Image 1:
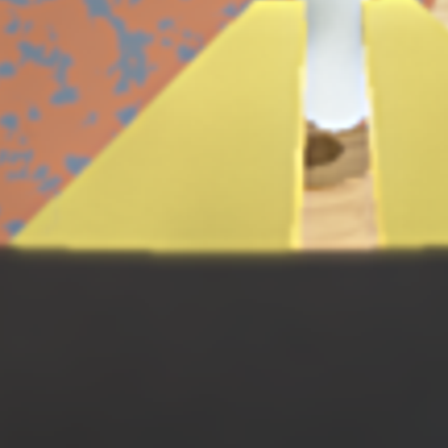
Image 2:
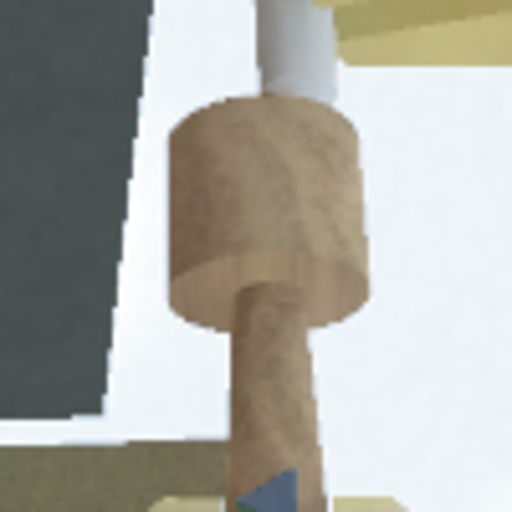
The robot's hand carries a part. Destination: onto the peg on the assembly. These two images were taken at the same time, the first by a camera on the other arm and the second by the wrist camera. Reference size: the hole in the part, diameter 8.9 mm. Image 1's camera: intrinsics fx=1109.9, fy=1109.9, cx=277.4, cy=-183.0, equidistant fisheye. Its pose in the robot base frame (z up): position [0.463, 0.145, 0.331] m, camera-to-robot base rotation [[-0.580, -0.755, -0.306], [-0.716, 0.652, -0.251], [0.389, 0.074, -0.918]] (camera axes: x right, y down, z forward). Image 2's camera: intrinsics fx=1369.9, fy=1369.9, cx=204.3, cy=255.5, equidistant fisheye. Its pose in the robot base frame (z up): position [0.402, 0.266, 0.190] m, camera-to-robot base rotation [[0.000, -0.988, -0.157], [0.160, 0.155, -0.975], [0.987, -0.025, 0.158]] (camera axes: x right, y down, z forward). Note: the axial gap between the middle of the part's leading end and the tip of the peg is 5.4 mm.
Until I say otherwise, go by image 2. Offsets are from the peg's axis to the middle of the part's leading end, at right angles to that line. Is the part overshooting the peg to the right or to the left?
left

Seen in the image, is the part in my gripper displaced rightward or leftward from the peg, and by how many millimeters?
Leftward, 3.8 mm

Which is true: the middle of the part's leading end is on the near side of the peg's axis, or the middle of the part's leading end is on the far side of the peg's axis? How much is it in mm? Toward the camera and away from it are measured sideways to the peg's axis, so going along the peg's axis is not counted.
near side, 2.8 mm

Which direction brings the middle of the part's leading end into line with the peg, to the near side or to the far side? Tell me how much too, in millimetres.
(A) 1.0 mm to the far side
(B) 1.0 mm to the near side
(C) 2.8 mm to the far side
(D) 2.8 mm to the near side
C
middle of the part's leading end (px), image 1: (307, 150)
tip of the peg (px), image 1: (336, 120)
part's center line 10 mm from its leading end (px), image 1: (309, 220)
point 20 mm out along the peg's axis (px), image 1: (339, 263)
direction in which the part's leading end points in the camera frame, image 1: [-0.04, -0.98, -0.18]
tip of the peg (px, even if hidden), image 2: (299, 110)
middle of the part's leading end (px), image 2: (262, 144)
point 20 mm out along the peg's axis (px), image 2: (309, 290)
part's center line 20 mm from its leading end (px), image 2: (270, 333)
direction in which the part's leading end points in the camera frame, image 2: [-0.01, -0.90, 0.44]
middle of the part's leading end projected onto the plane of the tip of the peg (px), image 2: (260, 97)
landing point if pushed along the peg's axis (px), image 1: (305, 110)
